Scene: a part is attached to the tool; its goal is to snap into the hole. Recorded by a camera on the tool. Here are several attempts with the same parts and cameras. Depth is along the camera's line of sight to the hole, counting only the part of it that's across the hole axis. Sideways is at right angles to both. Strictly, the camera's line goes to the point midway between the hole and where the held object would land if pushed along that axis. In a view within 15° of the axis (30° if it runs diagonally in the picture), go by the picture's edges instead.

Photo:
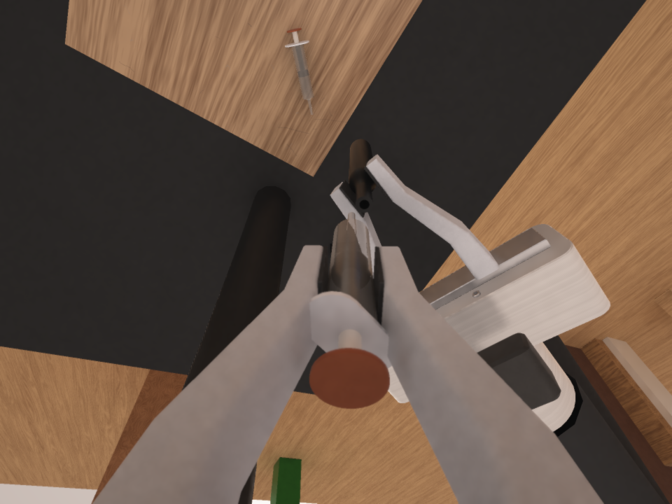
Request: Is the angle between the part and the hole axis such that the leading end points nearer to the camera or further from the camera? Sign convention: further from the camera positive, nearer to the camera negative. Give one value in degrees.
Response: 2.3
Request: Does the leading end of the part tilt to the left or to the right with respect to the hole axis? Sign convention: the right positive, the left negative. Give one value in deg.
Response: -0.1
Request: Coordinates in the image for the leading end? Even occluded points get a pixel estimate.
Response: [351, 215]

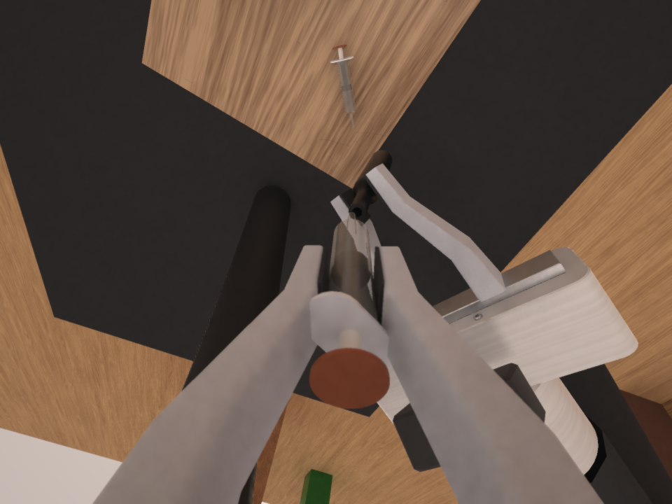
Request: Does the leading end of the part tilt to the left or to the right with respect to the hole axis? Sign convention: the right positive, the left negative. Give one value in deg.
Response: -9.5
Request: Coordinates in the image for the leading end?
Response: [351, 215]

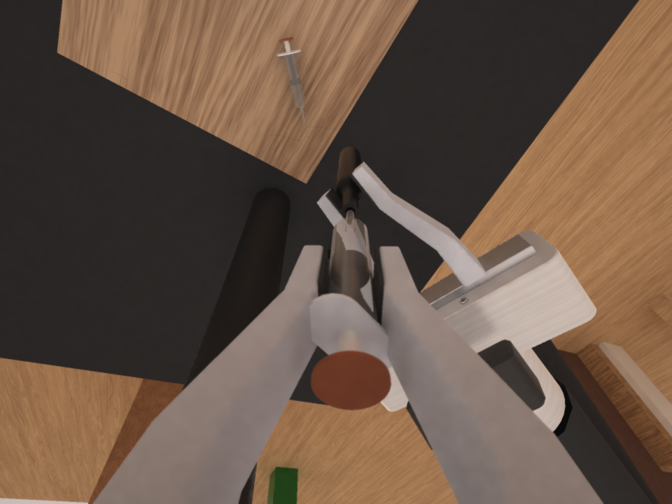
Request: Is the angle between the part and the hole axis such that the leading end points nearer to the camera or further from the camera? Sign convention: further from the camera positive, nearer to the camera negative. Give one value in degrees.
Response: 0.2
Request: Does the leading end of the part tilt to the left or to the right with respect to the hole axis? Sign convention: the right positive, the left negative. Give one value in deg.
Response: 0.0
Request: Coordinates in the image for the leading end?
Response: [350, 213]

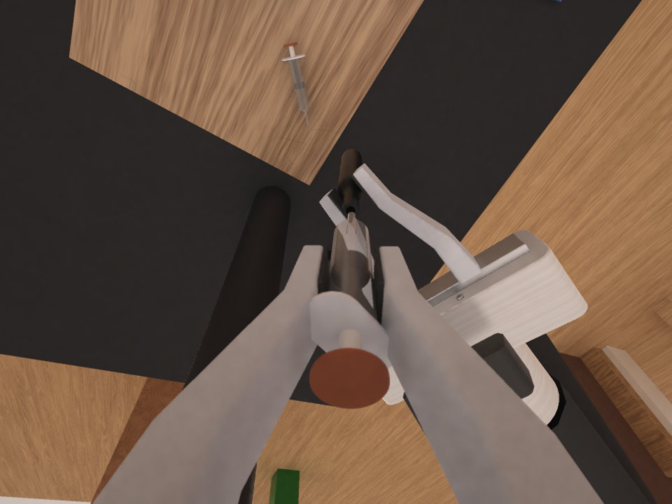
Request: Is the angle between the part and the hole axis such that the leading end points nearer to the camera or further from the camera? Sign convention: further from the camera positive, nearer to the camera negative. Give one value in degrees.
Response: 0.8
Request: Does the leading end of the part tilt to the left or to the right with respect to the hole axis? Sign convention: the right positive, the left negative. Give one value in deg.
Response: 0.0
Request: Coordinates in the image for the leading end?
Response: [351, 215]

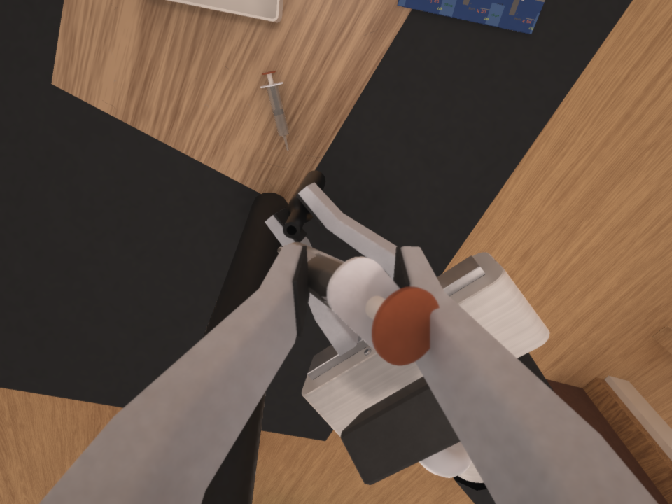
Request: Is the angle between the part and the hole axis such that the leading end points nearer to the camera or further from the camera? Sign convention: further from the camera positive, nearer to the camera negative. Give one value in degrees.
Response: 25.0
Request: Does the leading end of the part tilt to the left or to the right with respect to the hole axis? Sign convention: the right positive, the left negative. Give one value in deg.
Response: -19.3
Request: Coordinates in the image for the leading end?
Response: [280, 250]

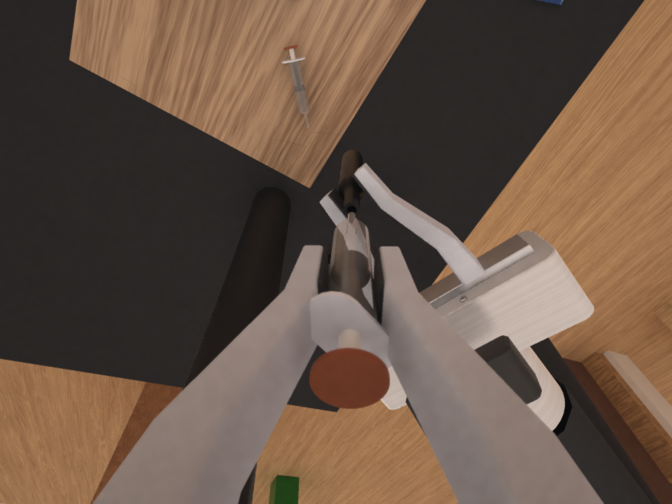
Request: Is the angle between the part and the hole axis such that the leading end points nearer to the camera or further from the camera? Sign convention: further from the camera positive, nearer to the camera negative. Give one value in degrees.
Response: 0.0
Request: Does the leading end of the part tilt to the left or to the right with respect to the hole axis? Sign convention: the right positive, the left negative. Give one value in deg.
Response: 0.0
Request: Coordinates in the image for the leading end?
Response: [351, 215]

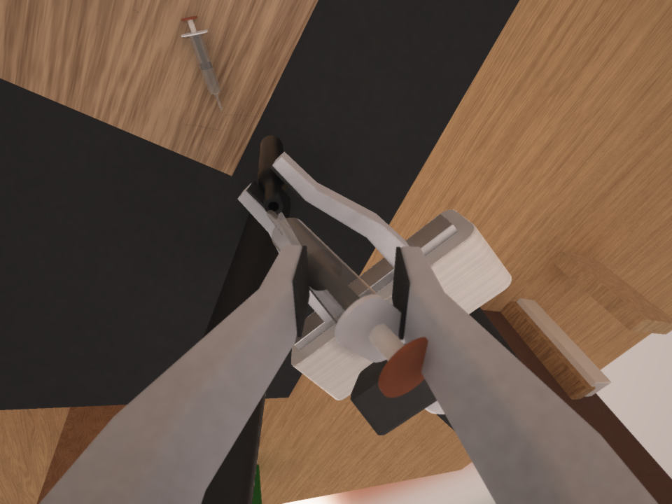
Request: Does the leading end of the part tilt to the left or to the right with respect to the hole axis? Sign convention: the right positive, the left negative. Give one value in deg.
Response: -19.8
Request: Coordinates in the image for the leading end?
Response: [270, 213]

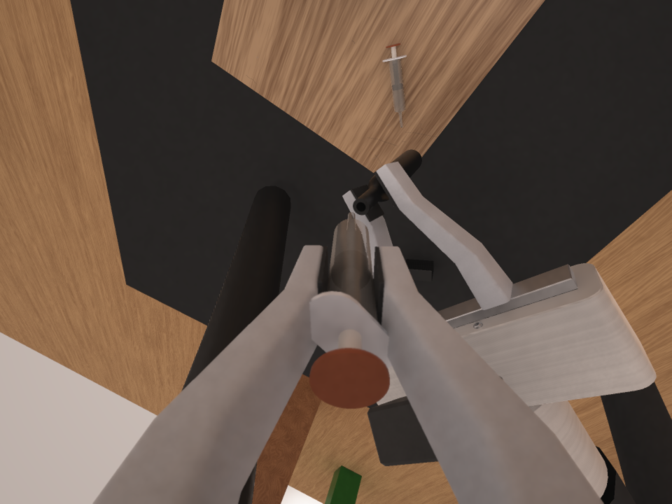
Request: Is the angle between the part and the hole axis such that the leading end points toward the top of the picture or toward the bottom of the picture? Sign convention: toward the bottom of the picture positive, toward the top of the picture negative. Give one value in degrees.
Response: -0.2
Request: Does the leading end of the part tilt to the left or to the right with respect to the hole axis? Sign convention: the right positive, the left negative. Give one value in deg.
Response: -21.4
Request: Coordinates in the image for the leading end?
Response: [351, 215]
